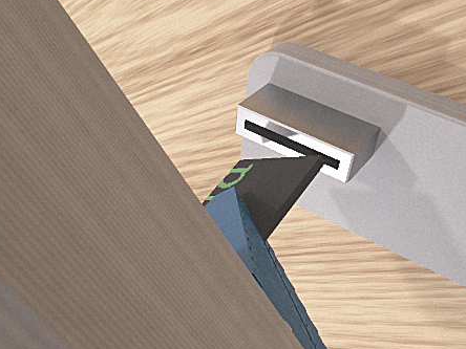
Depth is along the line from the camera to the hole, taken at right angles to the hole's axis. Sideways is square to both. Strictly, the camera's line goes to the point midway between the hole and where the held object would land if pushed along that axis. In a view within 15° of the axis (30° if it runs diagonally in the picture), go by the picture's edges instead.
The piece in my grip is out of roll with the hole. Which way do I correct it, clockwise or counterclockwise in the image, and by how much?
Clockwise, by 32°.

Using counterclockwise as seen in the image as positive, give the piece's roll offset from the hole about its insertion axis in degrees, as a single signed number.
32

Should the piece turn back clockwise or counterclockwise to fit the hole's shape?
clockwise

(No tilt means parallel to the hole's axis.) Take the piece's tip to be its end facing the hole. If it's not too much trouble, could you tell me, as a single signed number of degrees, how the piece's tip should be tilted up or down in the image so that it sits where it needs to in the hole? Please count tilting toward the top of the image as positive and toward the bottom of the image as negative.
-7°

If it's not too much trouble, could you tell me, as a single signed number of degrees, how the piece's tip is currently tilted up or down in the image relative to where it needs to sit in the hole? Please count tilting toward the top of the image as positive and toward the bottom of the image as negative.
+7°

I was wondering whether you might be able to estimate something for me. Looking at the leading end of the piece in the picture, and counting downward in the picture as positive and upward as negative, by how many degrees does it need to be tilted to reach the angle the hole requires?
+7°

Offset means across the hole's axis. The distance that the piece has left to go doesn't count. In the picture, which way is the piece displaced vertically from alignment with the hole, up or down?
Down

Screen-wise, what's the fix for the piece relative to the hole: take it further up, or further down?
Take it further up on the screen.

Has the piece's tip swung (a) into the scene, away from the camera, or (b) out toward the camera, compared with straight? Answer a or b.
b

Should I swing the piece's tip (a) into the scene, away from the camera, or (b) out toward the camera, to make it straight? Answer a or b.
a
